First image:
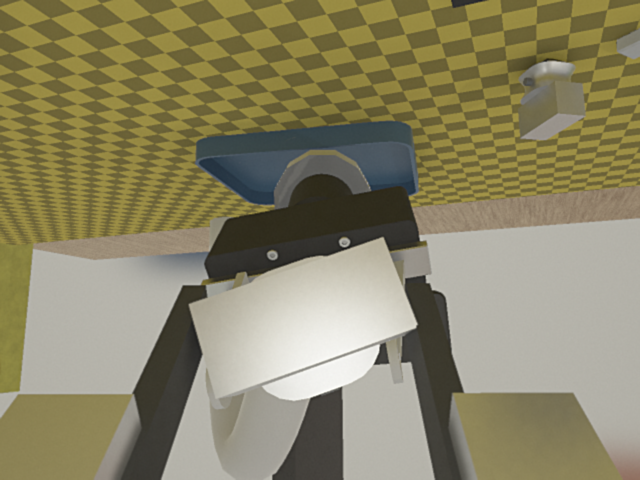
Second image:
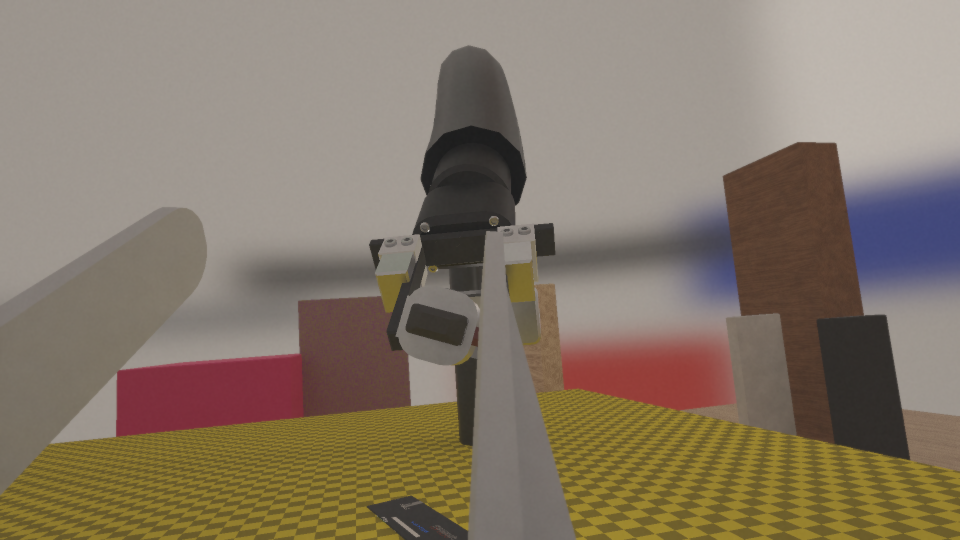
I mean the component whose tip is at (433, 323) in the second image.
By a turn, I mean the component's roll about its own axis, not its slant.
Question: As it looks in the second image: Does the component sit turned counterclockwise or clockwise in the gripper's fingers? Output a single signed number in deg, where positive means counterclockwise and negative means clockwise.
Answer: -19

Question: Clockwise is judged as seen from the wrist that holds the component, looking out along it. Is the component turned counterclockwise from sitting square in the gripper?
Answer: yes

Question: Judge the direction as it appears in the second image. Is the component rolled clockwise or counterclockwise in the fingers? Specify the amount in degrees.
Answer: clockwise, 19°

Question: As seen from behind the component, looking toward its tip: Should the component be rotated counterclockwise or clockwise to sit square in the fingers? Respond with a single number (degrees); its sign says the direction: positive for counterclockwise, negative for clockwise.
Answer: -19
